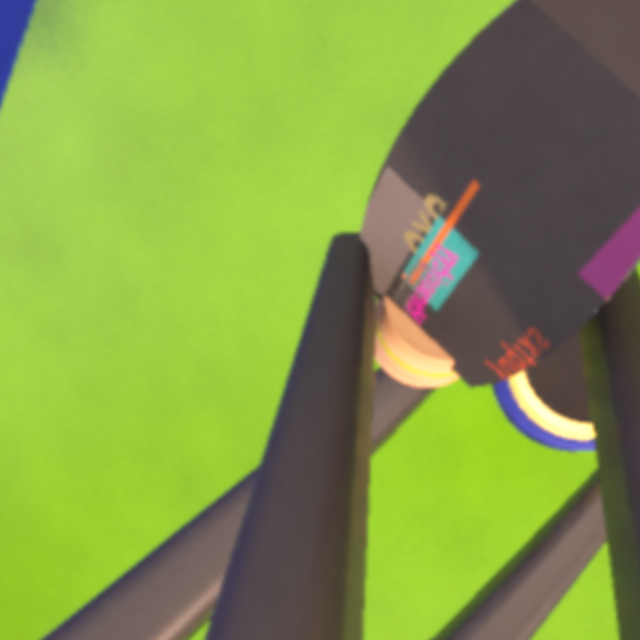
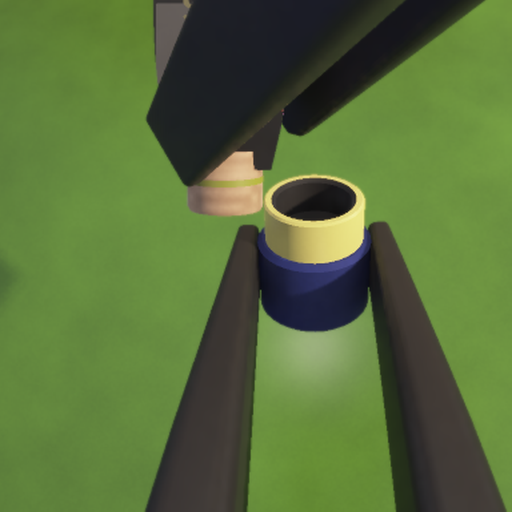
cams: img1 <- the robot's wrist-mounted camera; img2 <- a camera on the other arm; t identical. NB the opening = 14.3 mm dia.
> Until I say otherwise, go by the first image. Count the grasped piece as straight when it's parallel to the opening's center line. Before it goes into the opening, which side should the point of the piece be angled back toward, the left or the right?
It should be angled back toward the right.
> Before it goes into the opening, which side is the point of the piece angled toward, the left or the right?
It's angled toward the left.
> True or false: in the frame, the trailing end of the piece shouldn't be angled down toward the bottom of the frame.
False
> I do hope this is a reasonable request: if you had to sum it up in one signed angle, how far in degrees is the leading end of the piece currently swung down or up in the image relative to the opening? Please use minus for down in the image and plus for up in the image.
-13°
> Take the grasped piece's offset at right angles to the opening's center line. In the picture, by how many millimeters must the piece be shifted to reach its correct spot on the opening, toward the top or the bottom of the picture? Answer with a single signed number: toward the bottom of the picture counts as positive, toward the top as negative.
+2.3 mm
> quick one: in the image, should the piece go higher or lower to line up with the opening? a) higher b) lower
b
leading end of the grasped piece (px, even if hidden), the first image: [422, 333]
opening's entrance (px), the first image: [591, 354]
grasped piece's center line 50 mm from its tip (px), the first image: [577, 126]
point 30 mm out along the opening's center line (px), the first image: [623, 329]
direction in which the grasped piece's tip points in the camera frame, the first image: [-0.19, 0.48, 0.86]
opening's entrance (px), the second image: [313, 198]
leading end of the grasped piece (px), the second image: [225, 208]
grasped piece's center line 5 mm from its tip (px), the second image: [225, 179]
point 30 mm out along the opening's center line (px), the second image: [311, 41]
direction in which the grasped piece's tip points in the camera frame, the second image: [0.00, 1.00, 0.08]
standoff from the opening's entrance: 5.0 mm
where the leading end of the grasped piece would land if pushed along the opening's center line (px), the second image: [227, 233]
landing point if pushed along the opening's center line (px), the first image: [423, 337]
